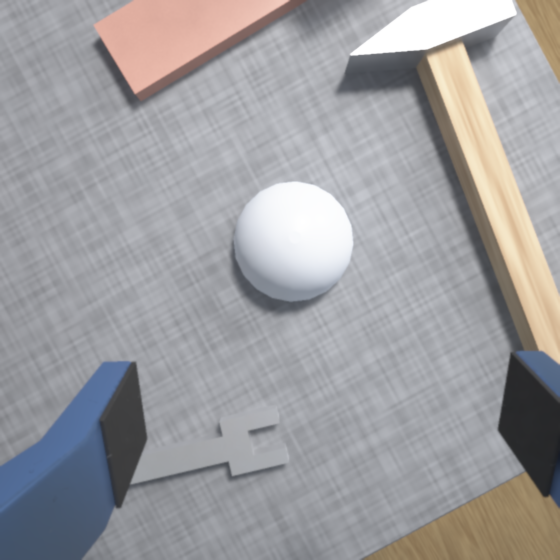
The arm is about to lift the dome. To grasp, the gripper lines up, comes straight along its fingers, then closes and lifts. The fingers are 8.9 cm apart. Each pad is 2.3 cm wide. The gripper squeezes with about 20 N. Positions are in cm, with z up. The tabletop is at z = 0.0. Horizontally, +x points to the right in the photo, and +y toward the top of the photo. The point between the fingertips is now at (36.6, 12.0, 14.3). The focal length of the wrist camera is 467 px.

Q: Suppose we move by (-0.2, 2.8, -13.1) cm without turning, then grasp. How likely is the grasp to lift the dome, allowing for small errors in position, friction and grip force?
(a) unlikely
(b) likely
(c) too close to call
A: c

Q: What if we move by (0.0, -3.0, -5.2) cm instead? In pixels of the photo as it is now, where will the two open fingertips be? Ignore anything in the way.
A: (185, 446) and (433, 440)

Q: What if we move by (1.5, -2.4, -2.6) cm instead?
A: (217, 458) and (511, 451)
